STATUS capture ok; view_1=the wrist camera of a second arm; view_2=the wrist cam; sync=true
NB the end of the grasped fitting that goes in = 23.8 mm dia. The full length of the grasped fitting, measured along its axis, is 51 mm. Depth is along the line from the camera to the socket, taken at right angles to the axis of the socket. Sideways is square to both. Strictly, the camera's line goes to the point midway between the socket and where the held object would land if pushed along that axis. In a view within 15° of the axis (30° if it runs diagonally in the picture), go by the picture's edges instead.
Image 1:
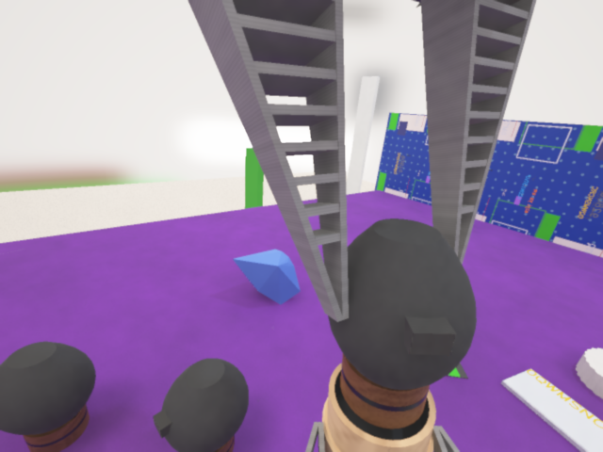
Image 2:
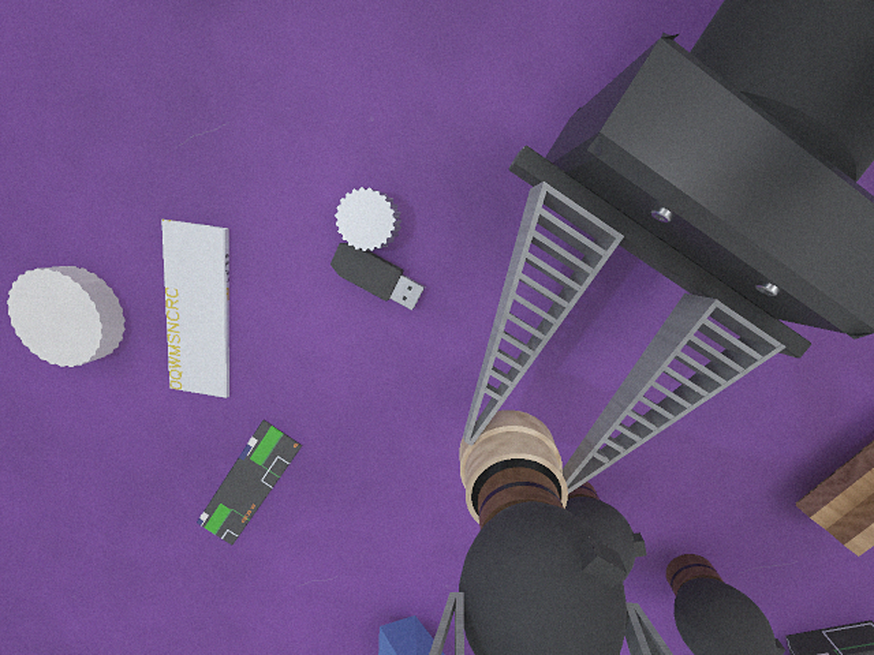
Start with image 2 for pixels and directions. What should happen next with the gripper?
It's lined up and straight, so push it straight in.
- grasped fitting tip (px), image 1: (380, 390)
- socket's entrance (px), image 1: (380, 393)
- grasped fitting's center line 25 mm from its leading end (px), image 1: (391, 321)
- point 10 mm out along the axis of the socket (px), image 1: (384, 367)
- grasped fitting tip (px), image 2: (517, 499)
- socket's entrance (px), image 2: (516, 496)
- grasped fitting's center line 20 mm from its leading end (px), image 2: (529, 553)
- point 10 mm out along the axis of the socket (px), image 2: (521, 521)
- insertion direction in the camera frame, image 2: [0.04, -0.32, 0.95]
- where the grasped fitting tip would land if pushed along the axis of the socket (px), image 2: (516, 496)
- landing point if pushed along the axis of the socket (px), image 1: (380, 393)
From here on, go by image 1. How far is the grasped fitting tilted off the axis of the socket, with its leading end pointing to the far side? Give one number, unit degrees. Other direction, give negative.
0
